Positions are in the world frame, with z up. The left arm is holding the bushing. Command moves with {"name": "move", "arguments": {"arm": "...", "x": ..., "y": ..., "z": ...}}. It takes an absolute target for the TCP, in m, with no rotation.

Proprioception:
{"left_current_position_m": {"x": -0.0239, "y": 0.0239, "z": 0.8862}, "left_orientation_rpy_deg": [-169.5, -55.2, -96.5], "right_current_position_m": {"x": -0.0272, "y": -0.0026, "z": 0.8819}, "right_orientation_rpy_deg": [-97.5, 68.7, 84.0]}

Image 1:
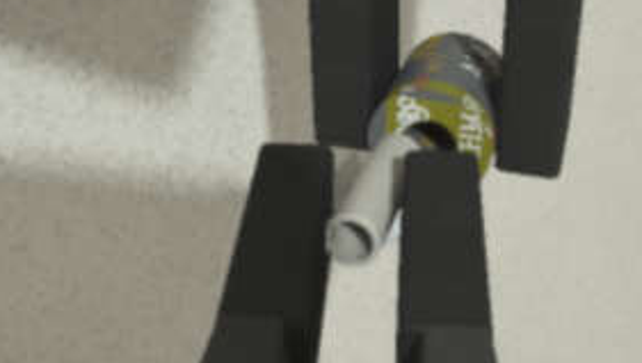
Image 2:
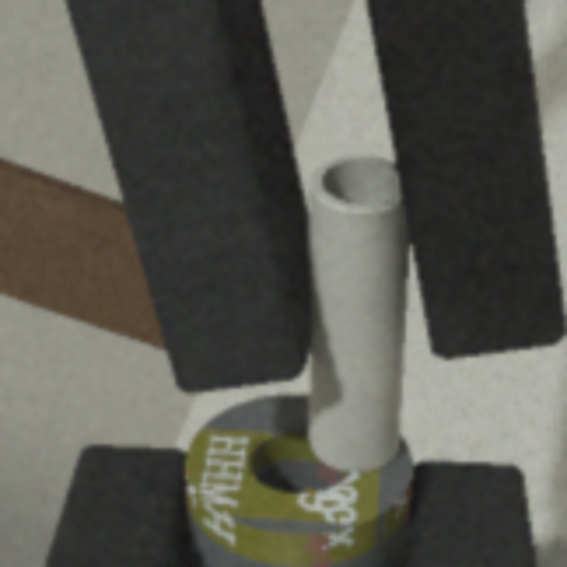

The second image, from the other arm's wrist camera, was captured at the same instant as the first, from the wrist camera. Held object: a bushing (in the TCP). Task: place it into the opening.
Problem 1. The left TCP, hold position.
{"name": "move", "arguments": {"arm": "left", "x": -0.0239, "y": 0.0239, "z": 0.8862}}

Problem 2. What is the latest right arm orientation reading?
[-97.5, 68.7, 84.0]
